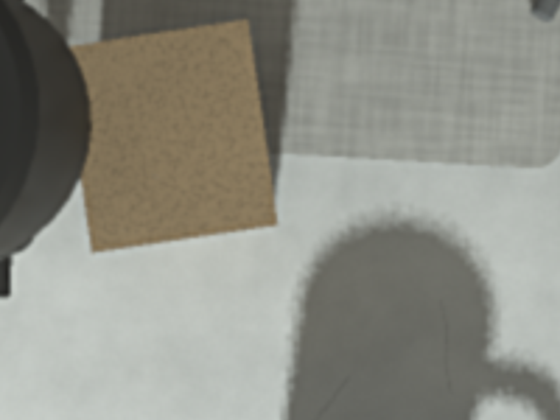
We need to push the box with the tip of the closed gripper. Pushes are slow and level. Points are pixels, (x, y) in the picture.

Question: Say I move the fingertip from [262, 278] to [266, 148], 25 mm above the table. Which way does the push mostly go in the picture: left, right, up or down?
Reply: up

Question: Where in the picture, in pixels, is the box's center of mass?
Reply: [178, 138]

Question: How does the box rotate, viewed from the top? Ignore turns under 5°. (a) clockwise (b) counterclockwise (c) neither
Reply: b
